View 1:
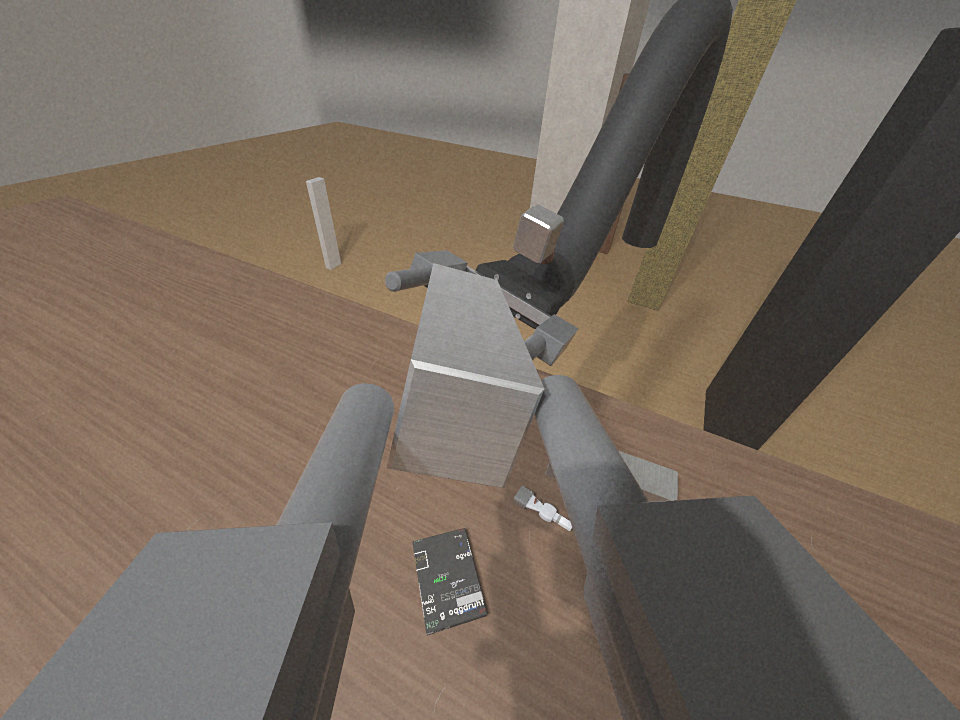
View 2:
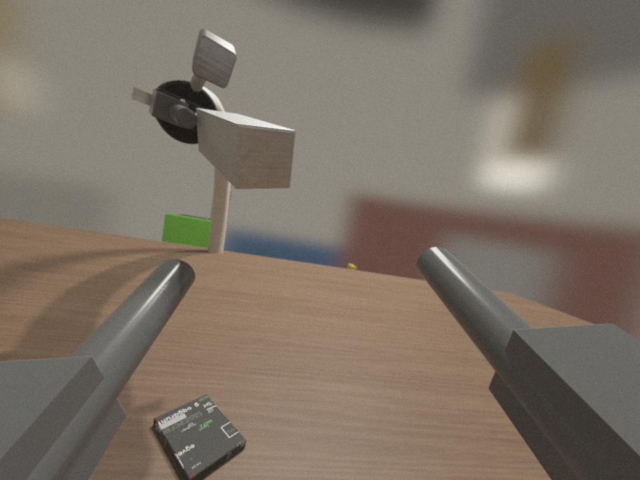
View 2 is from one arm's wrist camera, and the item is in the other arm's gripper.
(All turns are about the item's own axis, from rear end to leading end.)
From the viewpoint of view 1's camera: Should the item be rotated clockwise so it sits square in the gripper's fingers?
no
